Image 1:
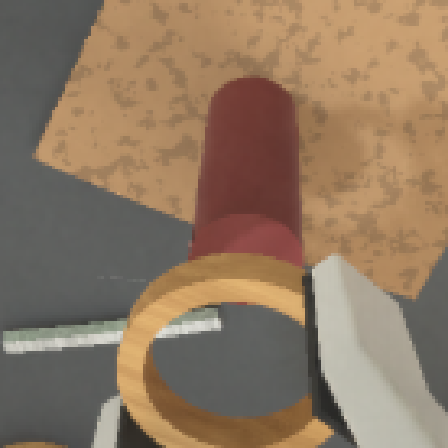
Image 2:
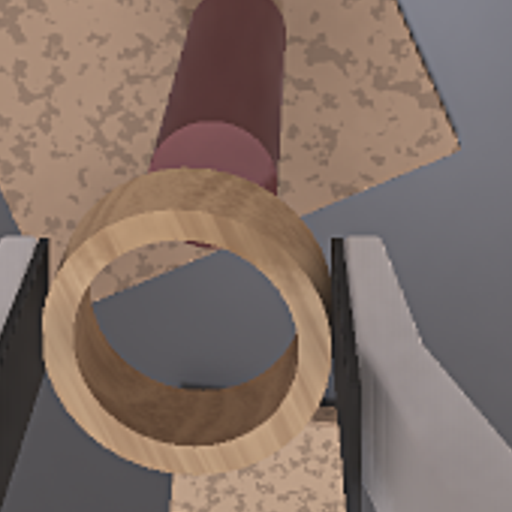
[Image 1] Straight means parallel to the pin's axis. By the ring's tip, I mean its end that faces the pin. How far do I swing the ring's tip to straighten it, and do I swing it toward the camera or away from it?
5°, toward the camera
